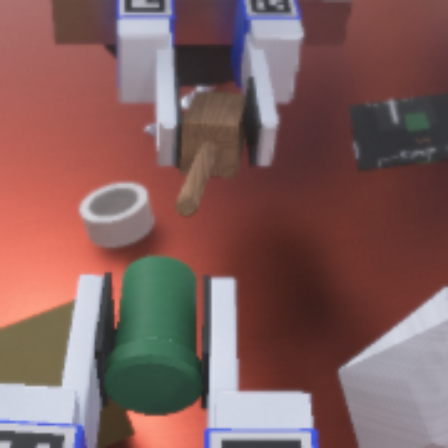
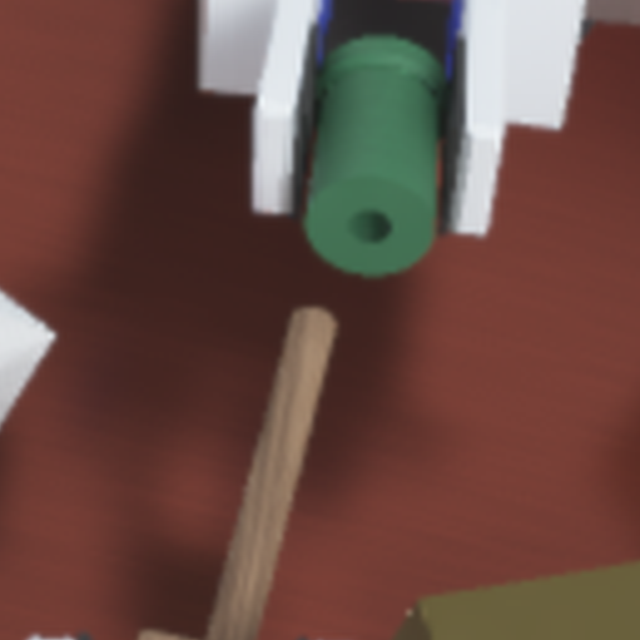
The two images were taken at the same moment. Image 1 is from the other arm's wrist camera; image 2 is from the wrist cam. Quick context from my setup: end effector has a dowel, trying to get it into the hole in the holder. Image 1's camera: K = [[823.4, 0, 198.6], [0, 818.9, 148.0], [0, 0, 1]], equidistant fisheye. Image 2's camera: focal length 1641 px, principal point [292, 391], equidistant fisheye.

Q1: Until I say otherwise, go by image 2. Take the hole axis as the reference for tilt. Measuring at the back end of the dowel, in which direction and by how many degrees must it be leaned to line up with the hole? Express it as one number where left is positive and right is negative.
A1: -7°
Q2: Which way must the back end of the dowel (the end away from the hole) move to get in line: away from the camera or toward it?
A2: Toward it
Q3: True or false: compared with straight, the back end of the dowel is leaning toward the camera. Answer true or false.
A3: false
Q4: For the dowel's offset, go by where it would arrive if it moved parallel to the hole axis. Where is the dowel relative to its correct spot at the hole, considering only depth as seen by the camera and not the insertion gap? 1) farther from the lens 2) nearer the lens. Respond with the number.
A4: 2
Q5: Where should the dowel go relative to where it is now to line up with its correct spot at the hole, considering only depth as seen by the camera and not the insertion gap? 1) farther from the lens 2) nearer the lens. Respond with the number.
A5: 1
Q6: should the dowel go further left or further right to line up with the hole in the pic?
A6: further right
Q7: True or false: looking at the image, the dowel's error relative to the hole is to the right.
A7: False
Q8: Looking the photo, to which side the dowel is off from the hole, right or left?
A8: Left
